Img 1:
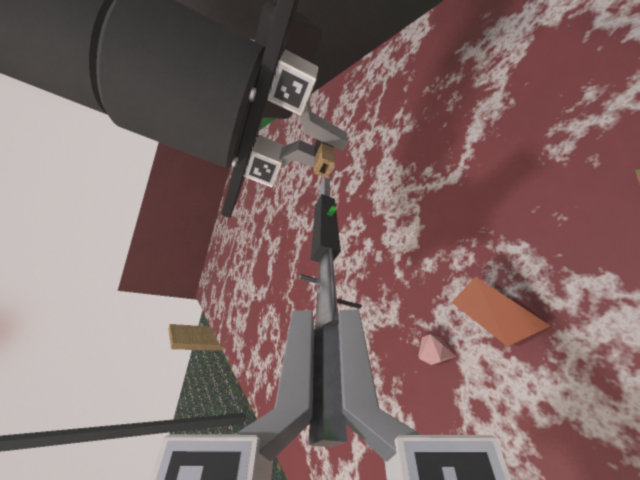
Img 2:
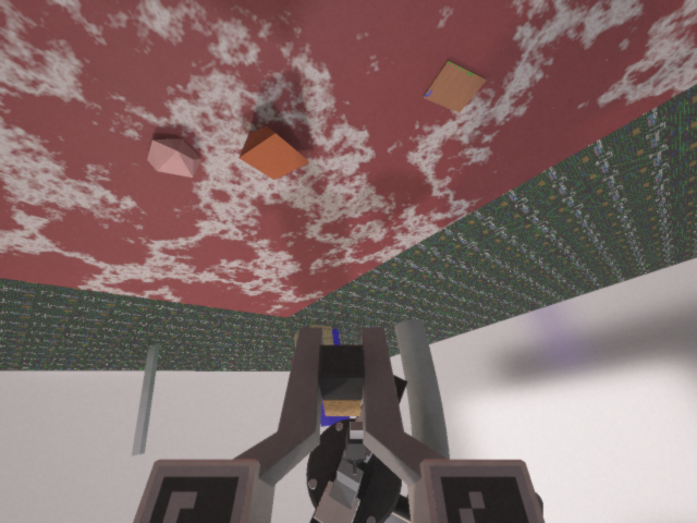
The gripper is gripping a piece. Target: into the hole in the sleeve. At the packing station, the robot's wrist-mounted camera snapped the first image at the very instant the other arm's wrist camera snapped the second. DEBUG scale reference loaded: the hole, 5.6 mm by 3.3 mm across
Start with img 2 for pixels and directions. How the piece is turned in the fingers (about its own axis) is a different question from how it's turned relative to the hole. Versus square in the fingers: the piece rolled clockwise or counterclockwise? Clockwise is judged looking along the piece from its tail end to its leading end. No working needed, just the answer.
clockwise
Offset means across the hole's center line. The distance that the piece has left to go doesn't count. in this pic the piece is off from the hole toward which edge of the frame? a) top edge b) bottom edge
b
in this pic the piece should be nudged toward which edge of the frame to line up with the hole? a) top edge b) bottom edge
a
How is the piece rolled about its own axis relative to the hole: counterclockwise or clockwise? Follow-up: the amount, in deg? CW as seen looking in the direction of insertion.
0 degrees
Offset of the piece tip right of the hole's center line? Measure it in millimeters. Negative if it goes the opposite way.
+5
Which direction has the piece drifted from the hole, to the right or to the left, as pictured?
It has drifted to the right.
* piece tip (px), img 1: (324,182)
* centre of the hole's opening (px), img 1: (324,168)
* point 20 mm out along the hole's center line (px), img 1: (324,193)
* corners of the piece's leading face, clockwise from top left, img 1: (324,176), (330,178), (325,187), (319,185)
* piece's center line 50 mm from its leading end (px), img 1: (325,278)
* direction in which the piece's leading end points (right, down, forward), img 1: [0.01, -0.73, 0.69]
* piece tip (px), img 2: (357,426)
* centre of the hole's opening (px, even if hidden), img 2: (342,402)
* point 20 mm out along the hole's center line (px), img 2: (343,419)
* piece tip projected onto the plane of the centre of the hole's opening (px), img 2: (359,410)
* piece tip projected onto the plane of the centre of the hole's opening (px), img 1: (324,159)
